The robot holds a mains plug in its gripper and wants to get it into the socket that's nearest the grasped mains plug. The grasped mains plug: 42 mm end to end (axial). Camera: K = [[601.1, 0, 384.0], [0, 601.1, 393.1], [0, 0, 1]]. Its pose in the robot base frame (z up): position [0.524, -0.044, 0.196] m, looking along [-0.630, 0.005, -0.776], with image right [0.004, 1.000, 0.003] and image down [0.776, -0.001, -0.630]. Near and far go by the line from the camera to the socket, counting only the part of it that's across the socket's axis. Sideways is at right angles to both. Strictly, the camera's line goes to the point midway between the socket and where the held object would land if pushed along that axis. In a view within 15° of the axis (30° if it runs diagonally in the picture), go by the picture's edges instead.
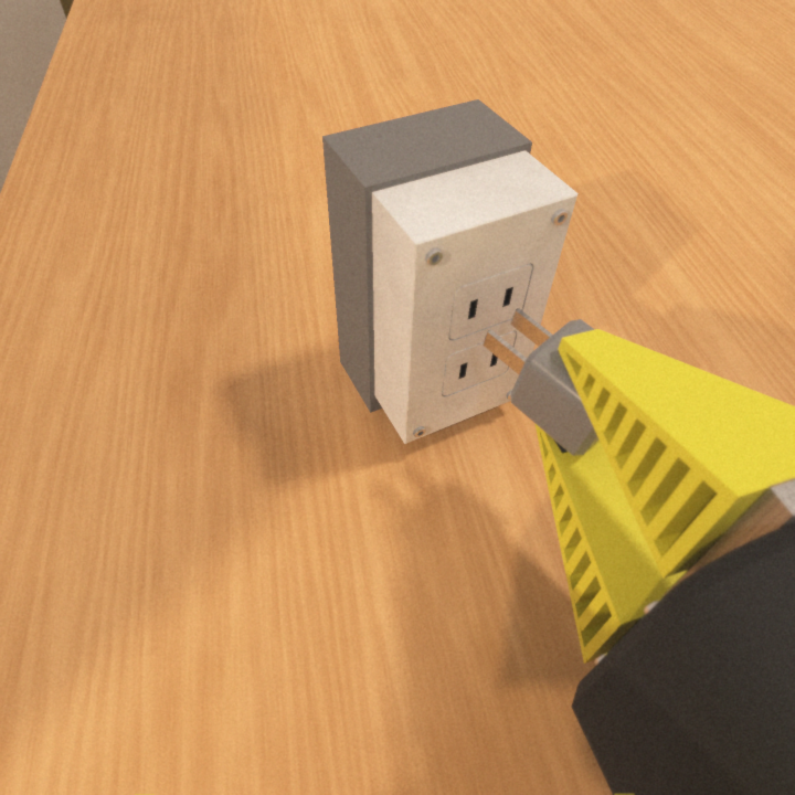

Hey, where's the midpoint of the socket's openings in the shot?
[490, 303]

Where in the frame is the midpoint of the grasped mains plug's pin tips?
[500, 326]

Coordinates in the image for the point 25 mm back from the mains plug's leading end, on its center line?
[566, 378]

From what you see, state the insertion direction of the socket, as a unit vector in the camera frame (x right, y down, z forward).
[-0.44, -0.70, 0.56]

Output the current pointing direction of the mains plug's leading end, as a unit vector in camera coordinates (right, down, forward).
[-0.68, -0.64, 0.36]

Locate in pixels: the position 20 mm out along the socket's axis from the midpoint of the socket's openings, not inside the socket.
[527, 345]

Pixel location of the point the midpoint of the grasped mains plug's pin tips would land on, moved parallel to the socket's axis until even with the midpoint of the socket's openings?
[482, 305]

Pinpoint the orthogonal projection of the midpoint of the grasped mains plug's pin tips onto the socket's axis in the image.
[508, 323]

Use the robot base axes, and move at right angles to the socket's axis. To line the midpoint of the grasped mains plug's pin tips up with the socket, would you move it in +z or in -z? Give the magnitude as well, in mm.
0.0 mm

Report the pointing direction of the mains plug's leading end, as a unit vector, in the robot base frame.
[-0.72, -0.68, 0.12]

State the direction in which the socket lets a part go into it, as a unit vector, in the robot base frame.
[-0.90, -0.44, 0.00]

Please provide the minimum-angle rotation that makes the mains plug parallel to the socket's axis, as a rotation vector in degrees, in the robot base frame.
[3, -6, -17]

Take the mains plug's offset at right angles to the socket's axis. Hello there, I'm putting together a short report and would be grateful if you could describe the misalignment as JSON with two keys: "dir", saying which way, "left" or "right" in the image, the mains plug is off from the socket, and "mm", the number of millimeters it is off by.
{"dir": "left", "mm": 2.3}

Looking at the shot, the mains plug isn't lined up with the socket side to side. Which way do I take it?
Right

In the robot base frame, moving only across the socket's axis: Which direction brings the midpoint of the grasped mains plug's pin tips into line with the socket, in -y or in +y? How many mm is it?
+y, 2.6 mm

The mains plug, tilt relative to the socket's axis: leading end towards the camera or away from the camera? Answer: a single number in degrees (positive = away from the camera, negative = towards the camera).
-16.0

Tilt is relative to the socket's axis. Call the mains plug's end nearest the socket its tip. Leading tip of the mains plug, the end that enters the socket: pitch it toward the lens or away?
Away

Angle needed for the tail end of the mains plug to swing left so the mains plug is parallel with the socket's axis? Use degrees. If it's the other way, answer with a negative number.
9.8

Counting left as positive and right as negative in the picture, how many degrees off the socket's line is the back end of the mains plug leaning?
-9.8°

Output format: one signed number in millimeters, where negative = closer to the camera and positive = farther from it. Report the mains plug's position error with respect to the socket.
-1.7
